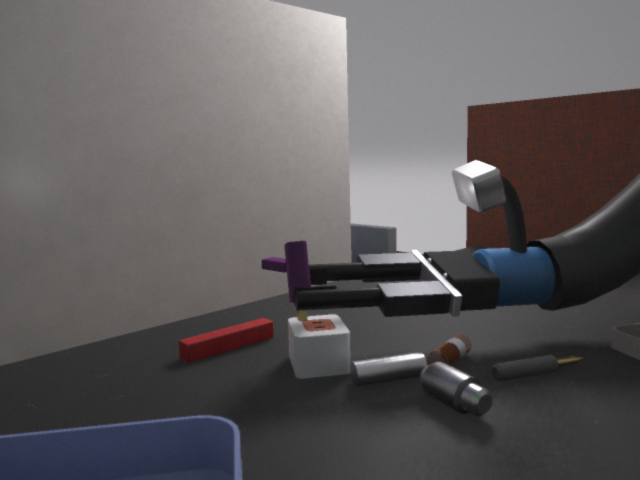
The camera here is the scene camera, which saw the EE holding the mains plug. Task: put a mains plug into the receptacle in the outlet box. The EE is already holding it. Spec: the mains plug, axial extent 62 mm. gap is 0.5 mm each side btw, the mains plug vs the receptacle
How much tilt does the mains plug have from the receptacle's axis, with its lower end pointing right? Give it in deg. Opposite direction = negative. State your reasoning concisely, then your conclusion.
Lower end at (302, 320)
50 mm back along its center line: (296, 257)
If it were straight, that would be at (300, 258)
The difference has a component of 4.0 px left
At about 1.27 px/mm, that's 4.0 / 1.27 = 3.1 mm
Its top leans asin(3.1 / 50) = 4° that way, so its lower end points right
Final answer: +4

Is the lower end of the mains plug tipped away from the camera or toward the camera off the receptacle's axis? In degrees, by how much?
Toward, 12°

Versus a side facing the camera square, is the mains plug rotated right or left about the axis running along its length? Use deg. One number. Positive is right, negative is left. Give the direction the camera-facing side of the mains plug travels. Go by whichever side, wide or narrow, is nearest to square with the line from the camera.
+7

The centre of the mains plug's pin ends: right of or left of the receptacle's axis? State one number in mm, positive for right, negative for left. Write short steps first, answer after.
Lower end at (302, 320), receptacle at (318, 324)
Gap along the axis ≈ 3.6 mm
Pushed straight in, it lands at (302, 324)
Its miss has a component of 15.9 px left
Scale that way ≈ 1.26 px/mm
Offset = 15.9 / 1.26 = 12.6 mm
Final answer: -12.6

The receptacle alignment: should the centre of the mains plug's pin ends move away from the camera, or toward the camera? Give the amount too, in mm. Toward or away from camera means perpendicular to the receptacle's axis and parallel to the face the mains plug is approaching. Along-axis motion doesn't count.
Can't tell exactly from this view: somewhere between 8.0 mm toward and 4.0 mm away. A closer look or another angle would help.

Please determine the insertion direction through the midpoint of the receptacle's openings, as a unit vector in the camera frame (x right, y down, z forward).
[0.03, 0.99, 0.15]

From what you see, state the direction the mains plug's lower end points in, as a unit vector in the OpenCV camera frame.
[0.10, 0.99, -0.06]

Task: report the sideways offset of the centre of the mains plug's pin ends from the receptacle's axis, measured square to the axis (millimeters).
12.7 mm
